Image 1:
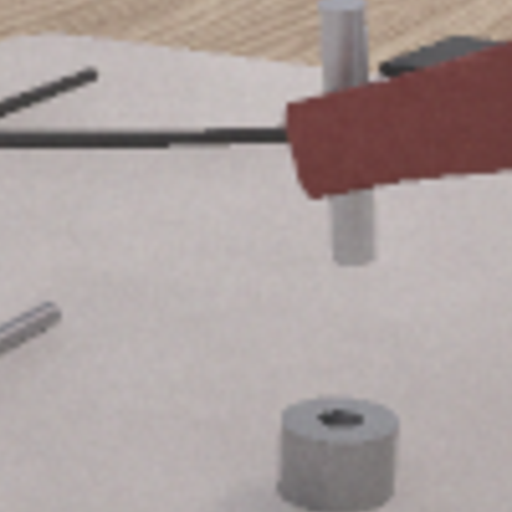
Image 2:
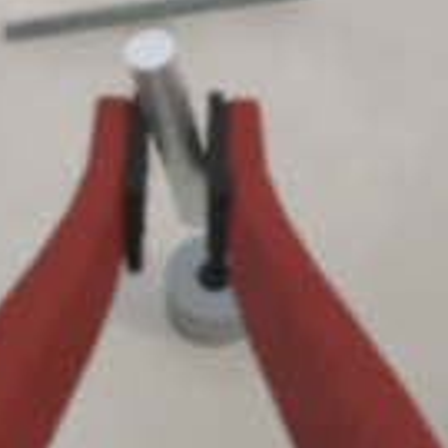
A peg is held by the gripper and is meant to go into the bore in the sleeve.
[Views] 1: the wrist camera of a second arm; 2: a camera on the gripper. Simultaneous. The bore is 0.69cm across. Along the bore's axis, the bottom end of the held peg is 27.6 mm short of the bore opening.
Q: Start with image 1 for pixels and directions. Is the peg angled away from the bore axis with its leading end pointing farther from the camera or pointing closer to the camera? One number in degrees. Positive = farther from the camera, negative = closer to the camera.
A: +9

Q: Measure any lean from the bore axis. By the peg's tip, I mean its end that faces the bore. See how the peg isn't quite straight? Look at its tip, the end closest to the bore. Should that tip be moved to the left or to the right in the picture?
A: Left

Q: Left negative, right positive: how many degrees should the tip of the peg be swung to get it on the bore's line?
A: -5°

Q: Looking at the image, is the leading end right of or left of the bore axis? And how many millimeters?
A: right, 0.7 mm

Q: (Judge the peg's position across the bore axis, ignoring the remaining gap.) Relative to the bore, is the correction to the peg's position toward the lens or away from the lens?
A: Away from the lens

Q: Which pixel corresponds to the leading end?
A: (354, 256)

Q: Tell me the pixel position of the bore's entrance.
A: (340, 419)

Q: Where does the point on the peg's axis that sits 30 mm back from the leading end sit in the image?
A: (345, 65)

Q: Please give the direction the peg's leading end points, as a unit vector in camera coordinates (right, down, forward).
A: [0.00, 0.92, 0.39]

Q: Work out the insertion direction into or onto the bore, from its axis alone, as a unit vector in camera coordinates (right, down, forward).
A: [-0.08, 0.97, 0.23]

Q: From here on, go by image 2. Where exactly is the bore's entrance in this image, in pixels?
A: (214, 275)

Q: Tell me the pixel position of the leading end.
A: (198, 209)

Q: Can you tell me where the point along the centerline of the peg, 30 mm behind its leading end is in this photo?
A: (163, 93)

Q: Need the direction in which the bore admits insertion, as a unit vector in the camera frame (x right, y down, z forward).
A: [0.00, 0.64, 0.77]

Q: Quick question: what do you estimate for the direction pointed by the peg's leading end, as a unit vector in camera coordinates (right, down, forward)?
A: [0.18, 0.62, 0.76]

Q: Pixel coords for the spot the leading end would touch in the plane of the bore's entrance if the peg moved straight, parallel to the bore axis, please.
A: (194, 292)

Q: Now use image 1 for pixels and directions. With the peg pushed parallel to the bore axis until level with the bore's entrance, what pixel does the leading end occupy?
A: (344, 432)
